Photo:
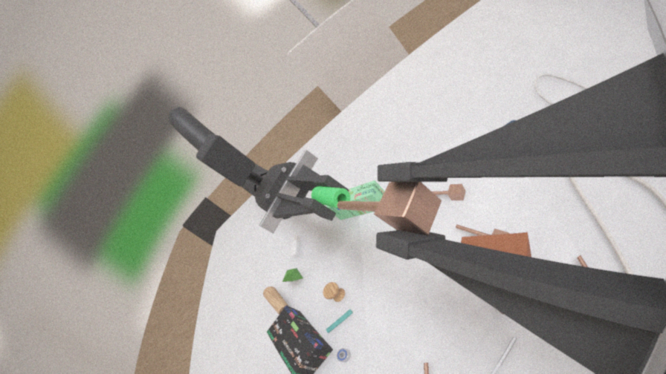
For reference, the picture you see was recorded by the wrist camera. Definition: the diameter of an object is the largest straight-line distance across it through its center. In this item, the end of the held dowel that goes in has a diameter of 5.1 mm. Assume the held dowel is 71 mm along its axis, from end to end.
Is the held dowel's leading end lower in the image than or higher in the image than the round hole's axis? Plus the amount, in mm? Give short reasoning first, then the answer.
Tip at [340, 205], round hole at [342, 198]
Gap along the axis ≈ 6.2 mm
Pushed straight in, it lands at [336, 204]
Its miss has a component of 6.4 px toward the bottom of the picture
Scale that way ≈ 1.57 px/mm
Offset = 6.4 / 1.57 = 4.1 mm
=> lower, 4.1 mm
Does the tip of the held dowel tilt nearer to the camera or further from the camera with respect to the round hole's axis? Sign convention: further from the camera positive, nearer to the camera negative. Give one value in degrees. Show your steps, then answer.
Tip at [340, 205]
50 mm back along its center line: [391, 207]
If it were straight, that would be at [392, 215]
The difference has a component of 2.6 px nearer to the camera
At about 1.72 px/mm, that's 2.6 / 1.72 = 1.5 mm
Its rear end leans asin(1.5 / 50) = 2° that way, so its tip points further from the camera
=> +2
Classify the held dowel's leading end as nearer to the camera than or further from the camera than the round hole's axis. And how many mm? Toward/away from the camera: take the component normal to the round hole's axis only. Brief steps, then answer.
Tip at [340, 205], round hole at [342, 198]
Gap along the axis ≈ 6.2 mm
Pushed straight in, it lands at [336, 204]
Its miss has a component of 4.6 px nearer to the camera
Scale that way ≈ 1.39 px/mm
Offset = 4.6 / 1.39 = 3.3 mm
=> nearer, 3.3 mm
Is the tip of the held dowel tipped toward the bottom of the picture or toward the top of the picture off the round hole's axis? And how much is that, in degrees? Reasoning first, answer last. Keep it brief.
Tip at [340, 205]
50 mm back along its center line: [391, 207]
If it were straight, that would be at [392, 215]
The difference has a component of 8.2 px toward the top of the picture
At about 2.25 px/mm, that's 8.2 / 2.25 = 3.6 mm
Its rear end leans asin(3.6 / 50) = 4° that way, so its tip points toward the bottom of the picture
=> down, 4°
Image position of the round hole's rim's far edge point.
[346, 199]
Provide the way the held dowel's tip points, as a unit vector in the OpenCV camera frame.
[-0.42, 0.05, 0.91]
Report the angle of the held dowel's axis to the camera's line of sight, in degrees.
27°
